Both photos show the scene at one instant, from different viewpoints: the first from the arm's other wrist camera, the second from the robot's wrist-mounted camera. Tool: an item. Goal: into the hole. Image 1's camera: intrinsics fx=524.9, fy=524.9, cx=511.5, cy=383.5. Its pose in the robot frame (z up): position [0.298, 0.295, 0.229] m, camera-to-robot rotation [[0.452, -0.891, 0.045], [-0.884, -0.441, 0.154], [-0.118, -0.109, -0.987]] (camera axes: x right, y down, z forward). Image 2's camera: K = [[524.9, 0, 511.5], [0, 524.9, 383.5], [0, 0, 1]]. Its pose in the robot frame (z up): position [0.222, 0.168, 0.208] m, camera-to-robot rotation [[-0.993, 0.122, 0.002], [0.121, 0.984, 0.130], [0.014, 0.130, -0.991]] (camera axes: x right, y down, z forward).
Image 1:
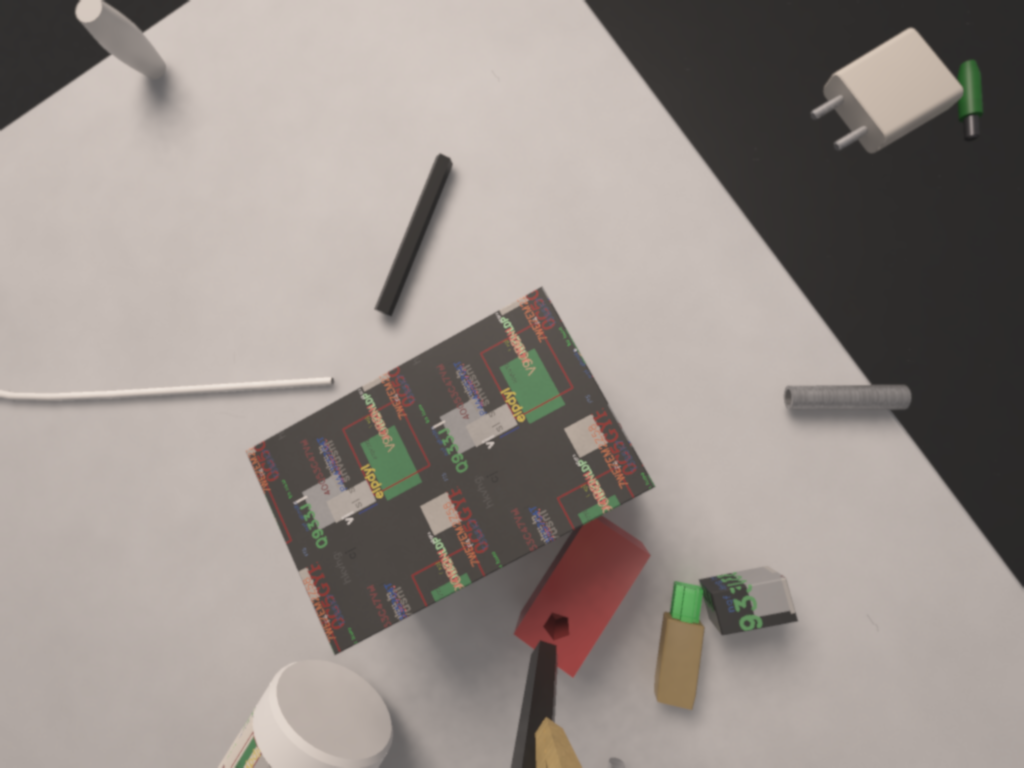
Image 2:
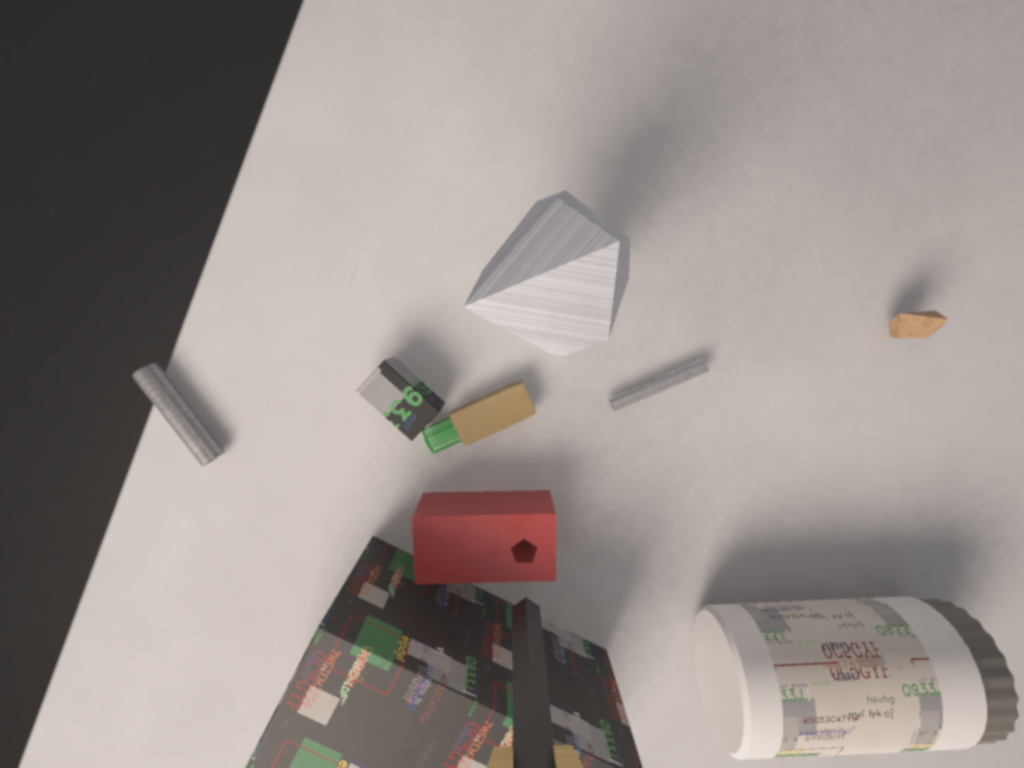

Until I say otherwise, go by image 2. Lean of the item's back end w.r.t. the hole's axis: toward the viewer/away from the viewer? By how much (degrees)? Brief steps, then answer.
Tip at (525, 610)
50 mm back along its center line: (531, 716)
If it were straight, that would be at (533, 718)
The difference has a component of 1.4 px toward the viewer
At about 3.52 px/mm, that's 1.4 / 3.52 = 0.4 mm
Its back end leans asin(0.4 / 50) = 0° that way
So: 0°
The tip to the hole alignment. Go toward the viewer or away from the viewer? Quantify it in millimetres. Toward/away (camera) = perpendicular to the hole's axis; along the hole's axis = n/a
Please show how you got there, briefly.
Image 2: tip at (525, 610), hole at (524, 551)
Image 1: tip at (545, 654), hole at (557, 626)
Let g be the gap along the axis, d the offset away from image 2's camera, and s the offset to the right in image 2
s ≈ -1.1 mm
In image 2 it looks 19.5 mm out along the axis: 0.43 g + 0.9 d + 0.01 s = 19.5
In image 1 it looks 9.4 mm out along the axis: 0.32 g - 0.38 d + 0.87 s = 9.4
Solving: g = 37.1 mm, d = 4.0 mm
So: 4.0 mm toward
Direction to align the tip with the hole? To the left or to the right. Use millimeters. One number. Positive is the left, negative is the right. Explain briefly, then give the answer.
Tip at (525, 610), hole at (524, 551)
Gap along the axis ≈ 37.3 mm
Pushed straight in, it lands at (522, 561)
Its miss has a component of 2.6 px to the left
Scale that way ≈ 2.37 px/mm
Offset = 2.6 / 2.37 = 1.1 mm
So: -1.1
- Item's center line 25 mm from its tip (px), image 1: (541, 686)
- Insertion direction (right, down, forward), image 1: [0.12, 0.11, 0.99]
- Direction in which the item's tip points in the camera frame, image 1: [0.11, 0.11, 0.99]
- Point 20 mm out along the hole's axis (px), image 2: (526, 575)
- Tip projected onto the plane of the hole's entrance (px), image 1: (550, 618)
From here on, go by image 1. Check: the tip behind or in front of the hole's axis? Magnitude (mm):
2.5 mm in front
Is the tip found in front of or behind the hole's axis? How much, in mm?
2.5 mm in front
